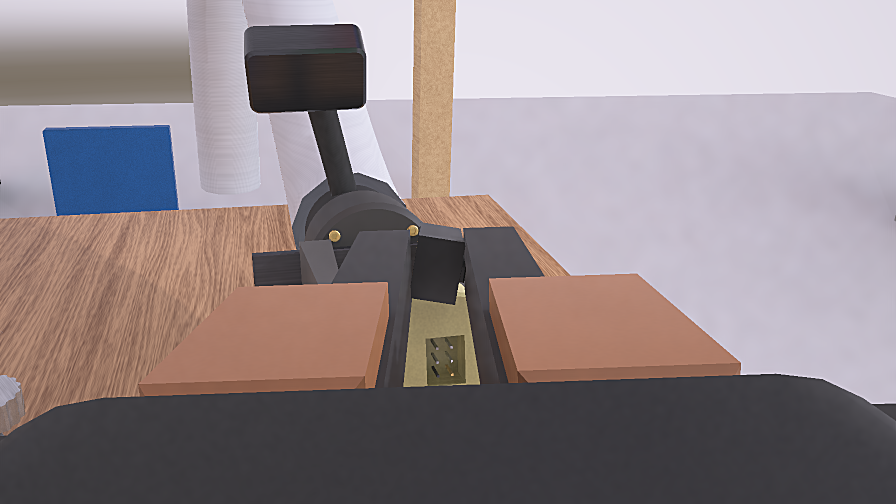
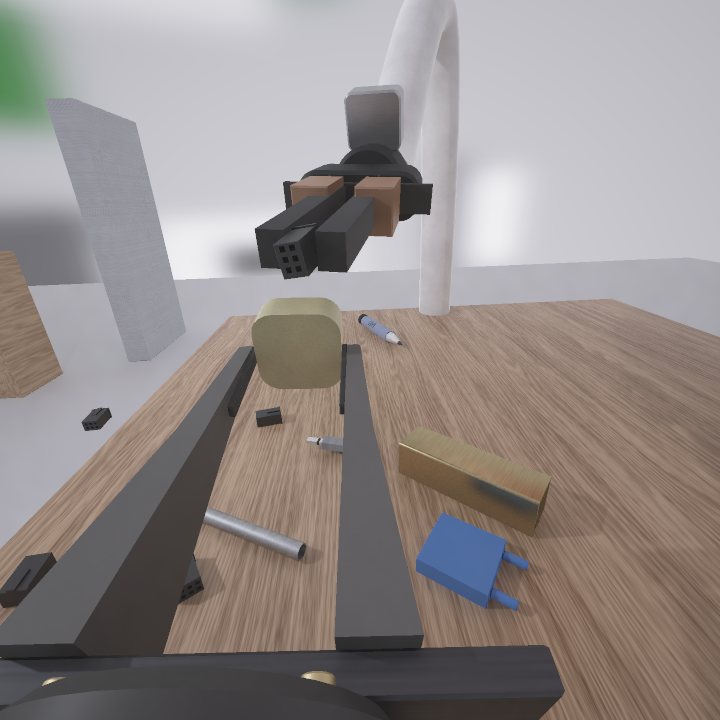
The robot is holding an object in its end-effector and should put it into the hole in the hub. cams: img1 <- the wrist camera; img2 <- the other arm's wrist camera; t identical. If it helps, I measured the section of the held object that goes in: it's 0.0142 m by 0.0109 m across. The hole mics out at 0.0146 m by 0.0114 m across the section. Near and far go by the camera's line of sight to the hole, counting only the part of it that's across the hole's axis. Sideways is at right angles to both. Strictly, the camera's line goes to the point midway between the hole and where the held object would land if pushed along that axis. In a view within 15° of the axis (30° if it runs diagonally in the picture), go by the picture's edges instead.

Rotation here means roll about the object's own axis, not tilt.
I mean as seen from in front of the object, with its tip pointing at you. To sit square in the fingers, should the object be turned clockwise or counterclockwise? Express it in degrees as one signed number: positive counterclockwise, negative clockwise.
-11.1

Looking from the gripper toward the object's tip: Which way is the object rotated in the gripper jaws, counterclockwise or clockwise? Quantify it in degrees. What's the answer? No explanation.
clockwise, 11.1°
